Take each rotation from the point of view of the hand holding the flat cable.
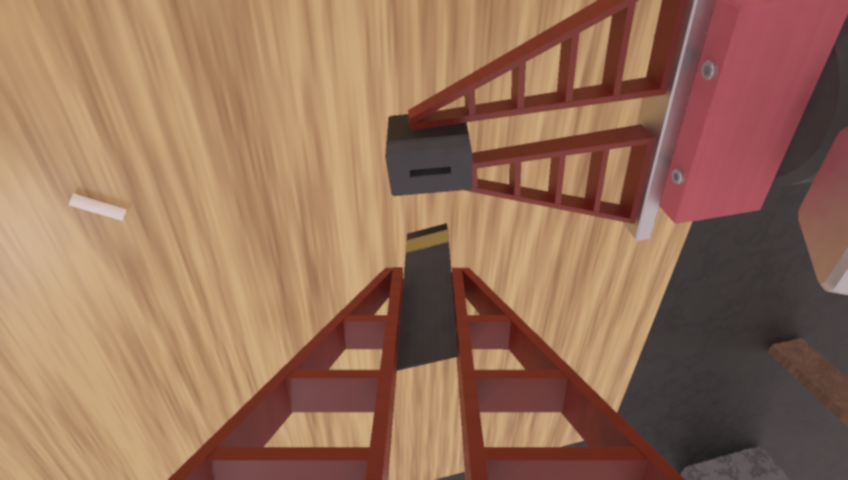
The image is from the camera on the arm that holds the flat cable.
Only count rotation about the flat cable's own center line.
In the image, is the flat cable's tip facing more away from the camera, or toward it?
away
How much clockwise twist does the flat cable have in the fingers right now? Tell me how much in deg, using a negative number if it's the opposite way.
-17
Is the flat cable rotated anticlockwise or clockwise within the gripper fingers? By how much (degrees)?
anticlockwise, 17°
